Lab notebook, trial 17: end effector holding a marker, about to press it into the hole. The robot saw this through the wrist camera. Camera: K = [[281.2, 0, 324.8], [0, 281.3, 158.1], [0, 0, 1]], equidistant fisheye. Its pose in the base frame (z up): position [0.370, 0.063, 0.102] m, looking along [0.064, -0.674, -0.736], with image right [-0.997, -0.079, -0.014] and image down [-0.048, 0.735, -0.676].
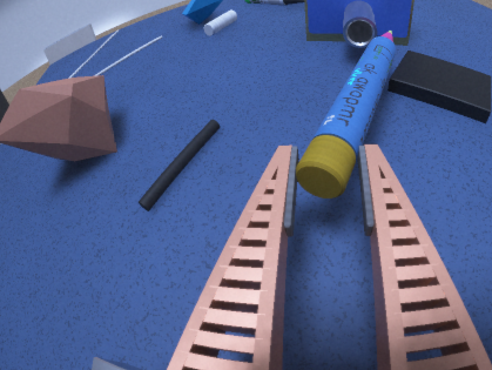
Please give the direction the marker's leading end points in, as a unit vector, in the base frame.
[-0.26, -0.97, -0.03]

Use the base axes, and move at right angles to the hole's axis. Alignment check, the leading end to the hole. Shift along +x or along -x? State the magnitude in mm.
+x, 20.8 mm

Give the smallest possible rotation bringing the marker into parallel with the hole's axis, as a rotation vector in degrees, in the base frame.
[-2, 0, 15]

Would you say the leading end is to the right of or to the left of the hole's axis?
right

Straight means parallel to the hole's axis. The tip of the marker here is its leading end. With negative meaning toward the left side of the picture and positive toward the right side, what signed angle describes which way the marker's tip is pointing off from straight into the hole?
+14°

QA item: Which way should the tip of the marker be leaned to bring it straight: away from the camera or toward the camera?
The tip should be leaned 5° toward the camera.

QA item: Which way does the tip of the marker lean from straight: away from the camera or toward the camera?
The tip leans 5° away from the camera.

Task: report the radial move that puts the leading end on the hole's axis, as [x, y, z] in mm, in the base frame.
[20.8, 0.0, -3.1]

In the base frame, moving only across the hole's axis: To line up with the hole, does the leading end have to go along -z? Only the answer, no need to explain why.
yes
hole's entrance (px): (360, 32)
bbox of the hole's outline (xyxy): [347, 21, 372, 43]
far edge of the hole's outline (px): (362, 43)
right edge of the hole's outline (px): (372, 30)
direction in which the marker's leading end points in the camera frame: [0.34, -0.68, 0.65]
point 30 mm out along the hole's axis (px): (361, 50)
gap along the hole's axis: 1.6 mm
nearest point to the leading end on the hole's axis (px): (360, 33)
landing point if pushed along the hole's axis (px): (390, 30)
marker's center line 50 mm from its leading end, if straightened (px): (401, 65)
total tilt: 15°
